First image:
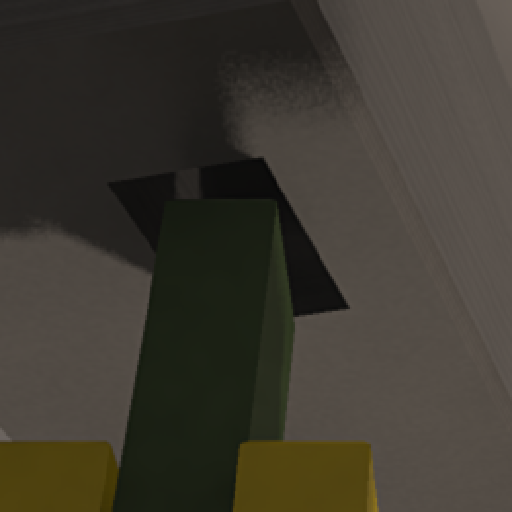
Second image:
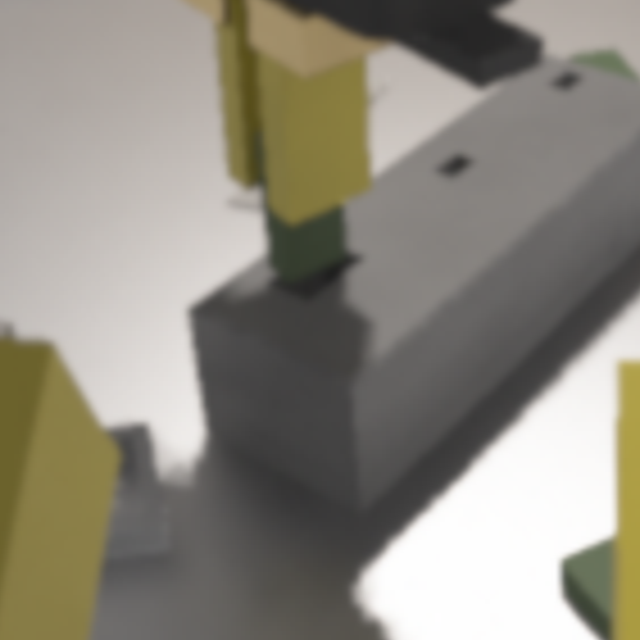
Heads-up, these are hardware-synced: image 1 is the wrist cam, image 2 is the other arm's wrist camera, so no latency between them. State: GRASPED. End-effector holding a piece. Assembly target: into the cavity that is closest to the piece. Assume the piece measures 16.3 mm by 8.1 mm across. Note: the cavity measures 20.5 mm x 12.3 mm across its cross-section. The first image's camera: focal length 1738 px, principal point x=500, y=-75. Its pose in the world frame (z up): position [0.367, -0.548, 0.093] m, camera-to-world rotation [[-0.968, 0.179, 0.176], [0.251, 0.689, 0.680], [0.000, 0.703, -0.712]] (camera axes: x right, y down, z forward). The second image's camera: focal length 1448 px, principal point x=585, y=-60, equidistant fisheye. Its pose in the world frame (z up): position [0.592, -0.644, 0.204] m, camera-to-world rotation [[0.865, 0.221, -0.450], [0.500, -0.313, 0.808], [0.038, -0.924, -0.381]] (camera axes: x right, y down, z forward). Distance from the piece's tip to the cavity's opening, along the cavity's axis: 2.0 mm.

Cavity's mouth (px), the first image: x=233, y=248
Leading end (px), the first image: x=234, y=257
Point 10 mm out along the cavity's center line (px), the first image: x=218, y=361
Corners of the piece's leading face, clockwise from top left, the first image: x=180, y=198, x=267, y=199, x=284, y=312, x=203, y=311
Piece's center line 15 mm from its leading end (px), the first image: x=210, y=436
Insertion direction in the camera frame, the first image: [0.00, -0.70, 0.71]
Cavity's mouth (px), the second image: x=316, y=269
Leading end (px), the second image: x=308, y=264
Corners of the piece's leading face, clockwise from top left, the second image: x=273, y=270, x=326, y=245, x=343, y=258, x=290, y=283
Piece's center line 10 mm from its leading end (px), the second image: x=305, y=227
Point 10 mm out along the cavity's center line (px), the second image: x=313, y=232
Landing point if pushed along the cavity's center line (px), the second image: x=308, y=271
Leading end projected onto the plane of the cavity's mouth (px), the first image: x=237, y=235
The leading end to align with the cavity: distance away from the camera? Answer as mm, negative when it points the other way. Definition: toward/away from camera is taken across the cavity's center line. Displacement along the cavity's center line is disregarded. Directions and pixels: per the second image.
0.6
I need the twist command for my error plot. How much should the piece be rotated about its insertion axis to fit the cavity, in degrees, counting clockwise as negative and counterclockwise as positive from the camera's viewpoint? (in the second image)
15°
